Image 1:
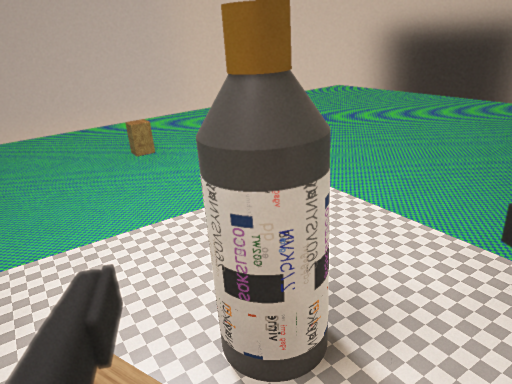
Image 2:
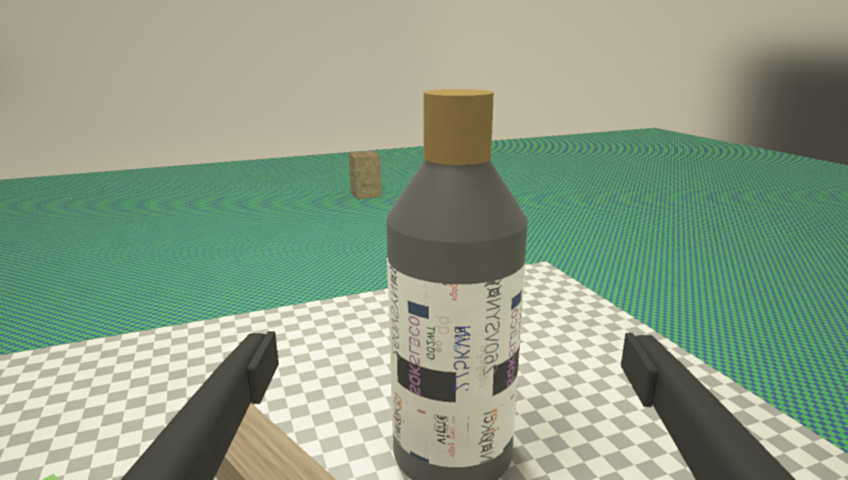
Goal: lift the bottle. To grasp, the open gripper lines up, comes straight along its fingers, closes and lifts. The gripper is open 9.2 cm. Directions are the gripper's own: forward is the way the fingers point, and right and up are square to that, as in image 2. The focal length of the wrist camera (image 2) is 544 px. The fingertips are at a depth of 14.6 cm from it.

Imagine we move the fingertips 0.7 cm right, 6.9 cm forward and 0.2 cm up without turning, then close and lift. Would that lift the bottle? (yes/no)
no

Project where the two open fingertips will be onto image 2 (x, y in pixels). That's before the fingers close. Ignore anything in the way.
(343, 247) and (583, 248)

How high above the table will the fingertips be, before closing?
12.0 cm
